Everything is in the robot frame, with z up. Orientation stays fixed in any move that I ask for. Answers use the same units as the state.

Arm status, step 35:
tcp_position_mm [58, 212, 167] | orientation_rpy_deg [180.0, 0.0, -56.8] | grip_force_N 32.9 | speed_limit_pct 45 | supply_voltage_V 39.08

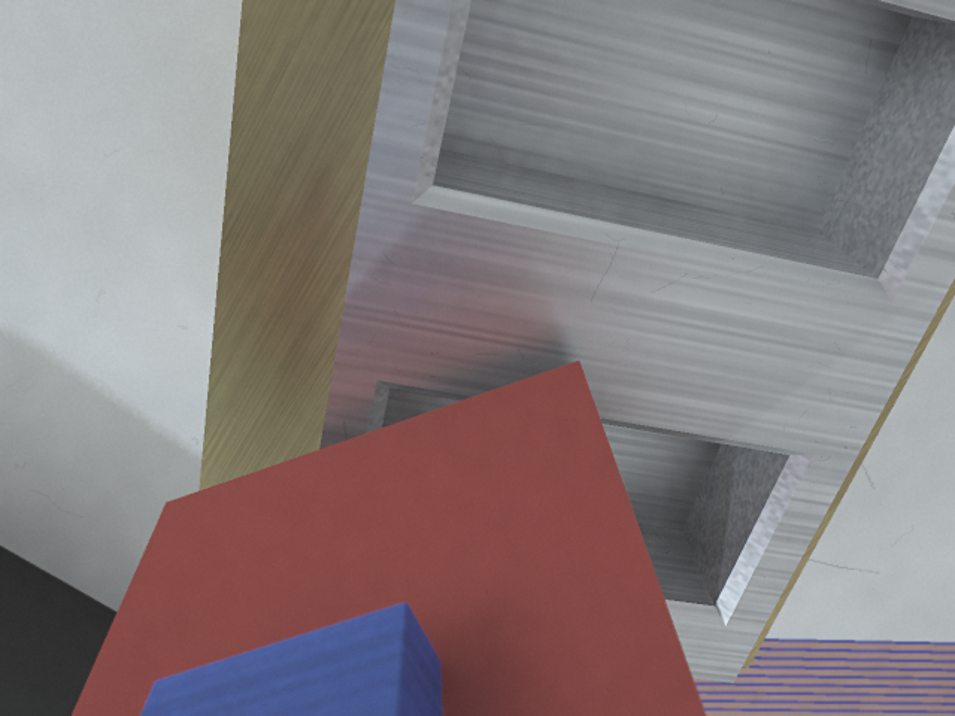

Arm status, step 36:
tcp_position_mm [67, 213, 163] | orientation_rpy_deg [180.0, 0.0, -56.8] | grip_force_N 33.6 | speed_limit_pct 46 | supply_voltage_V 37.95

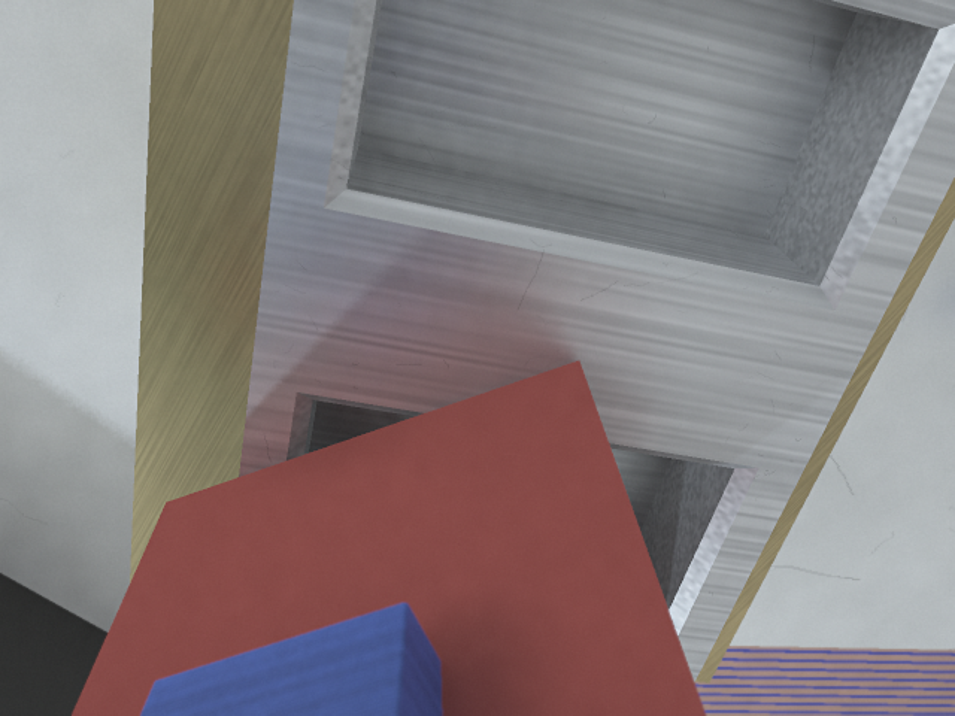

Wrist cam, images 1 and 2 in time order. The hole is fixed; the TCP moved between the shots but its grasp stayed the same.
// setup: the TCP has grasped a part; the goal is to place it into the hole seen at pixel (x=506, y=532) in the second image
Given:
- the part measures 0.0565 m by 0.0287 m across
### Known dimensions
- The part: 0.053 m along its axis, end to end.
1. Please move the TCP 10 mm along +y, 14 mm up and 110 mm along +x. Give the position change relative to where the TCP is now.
[110, 10, 14]

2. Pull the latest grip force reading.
33.6 N

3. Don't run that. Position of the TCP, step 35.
[58, 212, 167]
